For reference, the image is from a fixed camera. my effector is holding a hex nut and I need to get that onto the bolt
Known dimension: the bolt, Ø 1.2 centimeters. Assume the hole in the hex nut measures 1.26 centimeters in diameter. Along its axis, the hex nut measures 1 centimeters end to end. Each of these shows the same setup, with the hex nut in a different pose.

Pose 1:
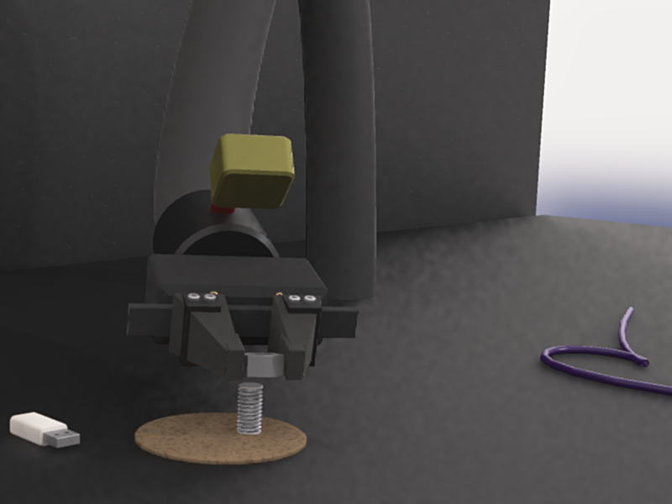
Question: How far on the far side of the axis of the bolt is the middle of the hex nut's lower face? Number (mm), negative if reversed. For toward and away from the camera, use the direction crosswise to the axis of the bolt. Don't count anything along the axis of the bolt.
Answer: 0
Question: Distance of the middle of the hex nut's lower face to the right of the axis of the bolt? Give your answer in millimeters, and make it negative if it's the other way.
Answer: 5
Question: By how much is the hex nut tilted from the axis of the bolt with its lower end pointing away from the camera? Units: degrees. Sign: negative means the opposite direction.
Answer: -8
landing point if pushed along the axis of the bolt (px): (260, 385)
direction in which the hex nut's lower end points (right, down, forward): [-0.03, 1.00, -0.02]

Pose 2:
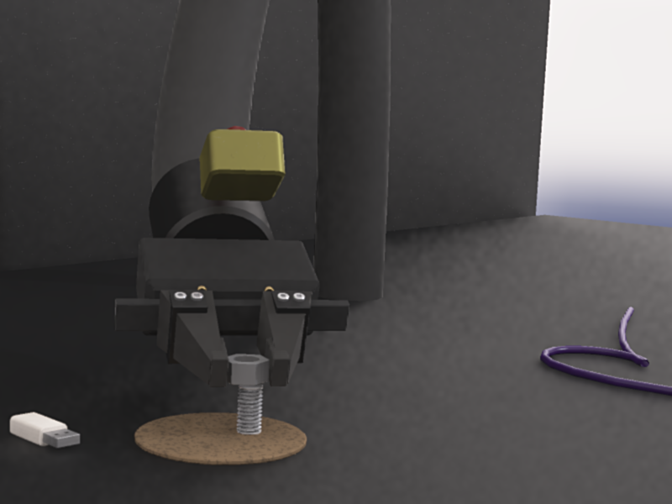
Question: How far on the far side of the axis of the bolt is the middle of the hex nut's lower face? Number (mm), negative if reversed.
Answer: -3
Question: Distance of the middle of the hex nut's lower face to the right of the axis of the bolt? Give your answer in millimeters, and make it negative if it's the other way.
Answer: -2
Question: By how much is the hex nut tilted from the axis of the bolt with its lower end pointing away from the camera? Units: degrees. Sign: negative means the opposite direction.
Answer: 1
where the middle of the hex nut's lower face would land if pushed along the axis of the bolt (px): (245, 386)
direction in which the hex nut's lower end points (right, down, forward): [-0.04, 0.99, 0.14]

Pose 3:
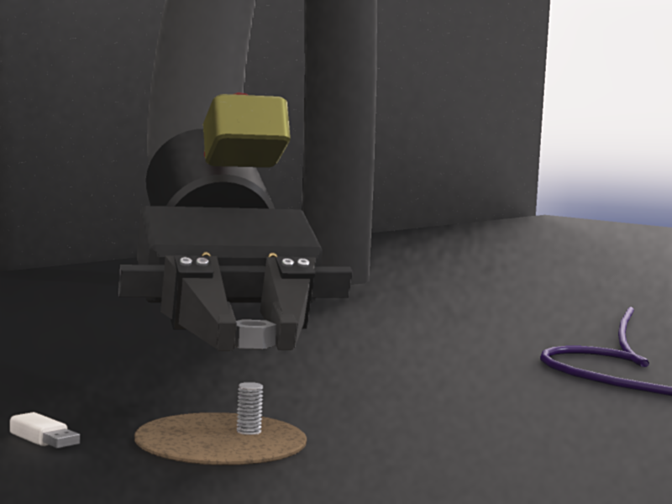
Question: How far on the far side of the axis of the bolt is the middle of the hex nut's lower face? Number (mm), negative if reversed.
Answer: 0
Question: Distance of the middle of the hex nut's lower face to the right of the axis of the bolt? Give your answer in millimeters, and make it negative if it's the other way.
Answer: 0
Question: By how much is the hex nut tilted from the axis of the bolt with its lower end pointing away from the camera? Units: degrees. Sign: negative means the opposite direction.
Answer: 0
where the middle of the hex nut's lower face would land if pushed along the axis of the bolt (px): (250, 385)
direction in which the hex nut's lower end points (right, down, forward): [-0.05, 0.99, 0.12]

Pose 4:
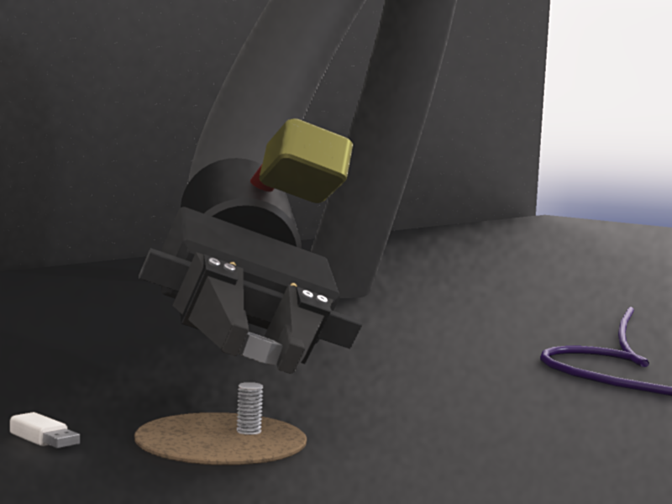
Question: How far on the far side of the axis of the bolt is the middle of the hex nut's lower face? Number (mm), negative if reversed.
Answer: 6
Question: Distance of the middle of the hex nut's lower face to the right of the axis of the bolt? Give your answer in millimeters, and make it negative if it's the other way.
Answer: 1
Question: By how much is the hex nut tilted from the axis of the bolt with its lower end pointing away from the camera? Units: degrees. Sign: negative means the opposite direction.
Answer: -6
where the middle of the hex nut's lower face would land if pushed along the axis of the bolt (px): (253, 382)
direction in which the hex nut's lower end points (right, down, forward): [-0.34, 0.94, -0.01]

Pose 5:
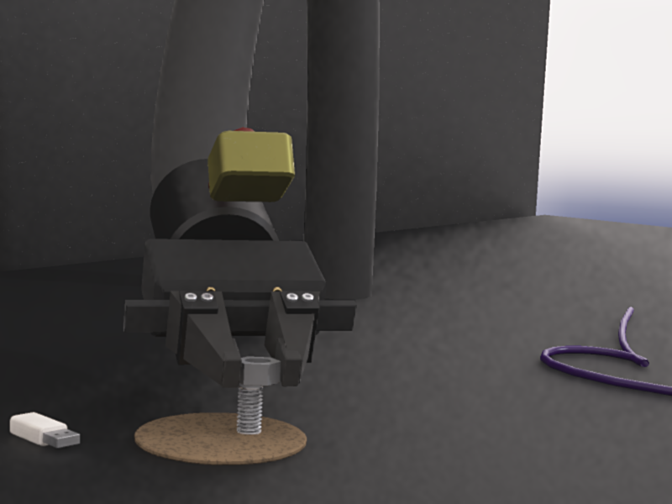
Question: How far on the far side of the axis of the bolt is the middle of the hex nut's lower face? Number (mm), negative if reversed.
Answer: -1
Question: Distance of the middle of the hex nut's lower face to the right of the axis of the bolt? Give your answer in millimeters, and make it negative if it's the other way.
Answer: 3
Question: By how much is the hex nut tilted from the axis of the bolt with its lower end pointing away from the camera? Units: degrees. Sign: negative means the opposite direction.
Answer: -2
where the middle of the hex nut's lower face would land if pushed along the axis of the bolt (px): (256, 385)
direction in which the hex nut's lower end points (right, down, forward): [-0.04, 1.00, 0.09]

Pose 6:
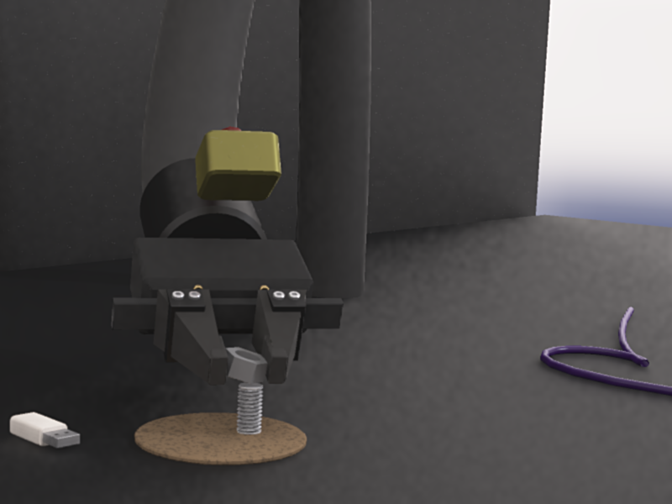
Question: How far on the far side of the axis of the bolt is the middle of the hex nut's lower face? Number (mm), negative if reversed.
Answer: 5
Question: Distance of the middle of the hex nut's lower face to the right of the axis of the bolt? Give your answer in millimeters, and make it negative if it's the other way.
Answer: -5
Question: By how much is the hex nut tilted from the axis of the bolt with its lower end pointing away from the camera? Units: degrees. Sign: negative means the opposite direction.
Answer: 3
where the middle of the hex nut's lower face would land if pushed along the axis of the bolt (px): (240, 382)
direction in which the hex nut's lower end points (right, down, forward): [-0.32, 0.93, 0.15]

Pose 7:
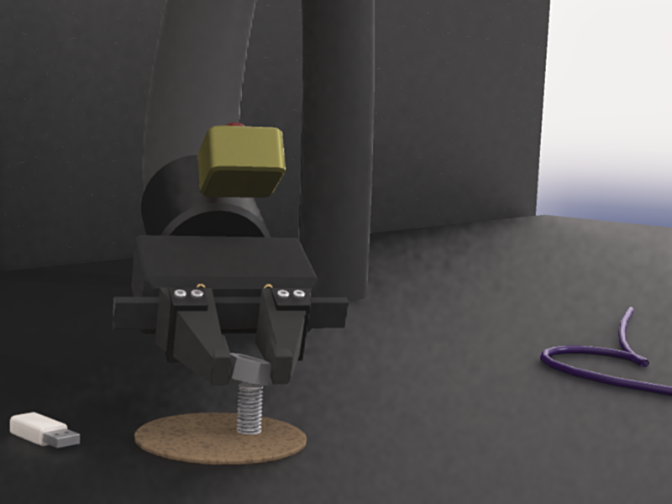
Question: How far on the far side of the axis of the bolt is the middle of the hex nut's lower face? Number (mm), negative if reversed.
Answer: -7
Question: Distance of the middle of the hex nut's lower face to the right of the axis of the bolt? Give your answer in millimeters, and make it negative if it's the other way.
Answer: -3
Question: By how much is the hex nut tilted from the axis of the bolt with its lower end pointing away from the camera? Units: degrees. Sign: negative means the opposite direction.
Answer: -6
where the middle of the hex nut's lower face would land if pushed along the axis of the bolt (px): (244, 388)
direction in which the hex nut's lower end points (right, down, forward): [-0.25, 0.97, 0.00]

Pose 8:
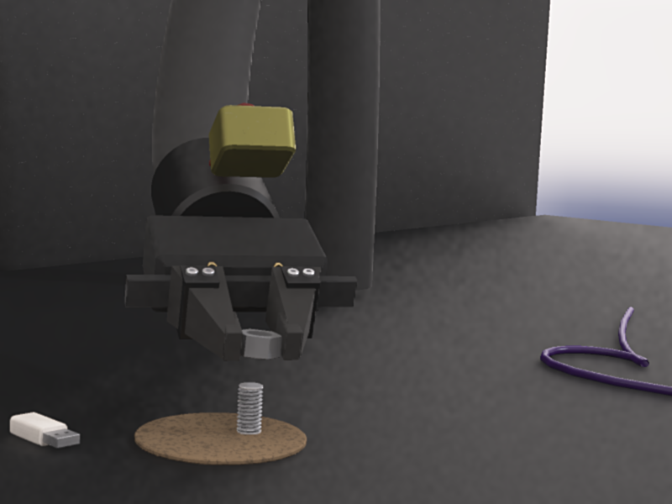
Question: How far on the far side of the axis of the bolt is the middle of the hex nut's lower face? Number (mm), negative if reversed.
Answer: 2
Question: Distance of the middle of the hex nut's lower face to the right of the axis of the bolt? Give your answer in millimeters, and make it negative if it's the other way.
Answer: 3
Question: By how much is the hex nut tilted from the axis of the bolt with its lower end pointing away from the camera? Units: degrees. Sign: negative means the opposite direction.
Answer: -1
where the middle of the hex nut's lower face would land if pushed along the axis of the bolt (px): (256, 384)
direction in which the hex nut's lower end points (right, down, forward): [-0.12, 0.99, 0.10]
